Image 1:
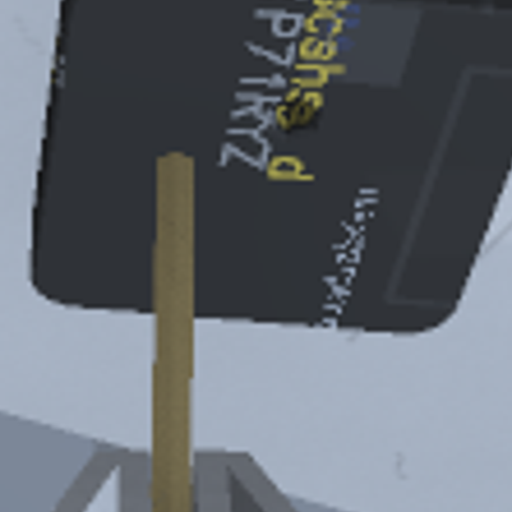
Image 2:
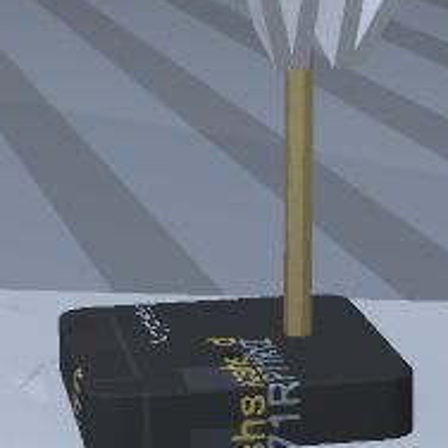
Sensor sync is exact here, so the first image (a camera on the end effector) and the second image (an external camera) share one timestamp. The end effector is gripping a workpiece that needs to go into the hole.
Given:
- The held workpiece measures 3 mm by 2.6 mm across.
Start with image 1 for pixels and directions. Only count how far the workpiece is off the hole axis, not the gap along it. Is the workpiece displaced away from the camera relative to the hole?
Yes

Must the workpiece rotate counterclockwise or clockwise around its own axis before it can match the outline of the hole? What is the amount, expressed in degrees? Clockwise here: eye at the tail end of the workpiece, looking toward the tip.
Hard to tell from this view: probably between 24° clockwise and 13° counterclockwise. I'd look again from closer, or from another side.

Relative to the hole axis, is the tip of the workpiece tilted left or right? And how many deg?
right, 1°
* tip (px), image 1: (175, 164)
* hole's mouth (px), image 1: (291, 119)
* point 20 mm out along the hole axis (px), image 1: (303, 346)
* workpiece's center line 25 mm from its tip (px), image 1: (171, 451)
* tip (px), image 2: (297, 334)
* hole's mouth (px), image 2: (237, 354)
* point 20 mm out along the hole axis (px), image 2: (234, 164)
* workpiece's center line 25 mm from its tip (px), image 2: (299, 103)
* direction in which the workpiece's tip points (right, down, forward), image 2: [-0.01, 0.98, 0.21]
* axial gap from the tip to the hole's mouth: 0.2 mm
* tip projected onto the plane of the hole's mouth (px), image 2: (297, 336)
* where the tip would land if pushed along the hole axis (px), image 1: (175, 162)
